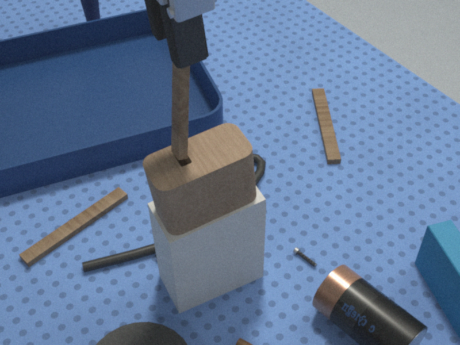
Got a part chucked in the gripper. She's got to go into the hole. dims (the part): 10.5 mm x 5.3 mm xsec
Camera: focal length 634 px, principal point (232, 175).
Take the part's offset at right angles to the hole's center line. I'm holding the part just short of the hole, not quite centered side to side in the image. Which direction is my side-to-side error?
Leftward.

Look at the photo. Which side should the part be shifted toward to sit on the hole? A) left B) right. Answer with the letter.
B

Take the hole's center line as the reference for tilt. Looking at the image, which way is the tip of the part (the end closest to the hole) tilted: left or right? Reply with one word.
left

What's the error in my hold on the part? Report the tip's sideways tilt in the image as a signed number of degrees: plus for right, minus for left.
-12°

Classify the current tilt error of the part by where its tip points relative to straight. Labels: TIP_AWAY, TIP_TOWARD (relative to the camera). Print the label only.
TIP_TOWARD

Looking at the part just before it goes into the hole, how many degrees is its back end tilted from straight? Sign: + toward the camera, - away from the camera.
-16°

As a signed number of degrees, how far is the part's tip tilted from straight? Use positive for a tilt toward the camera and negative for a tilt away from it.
+16°
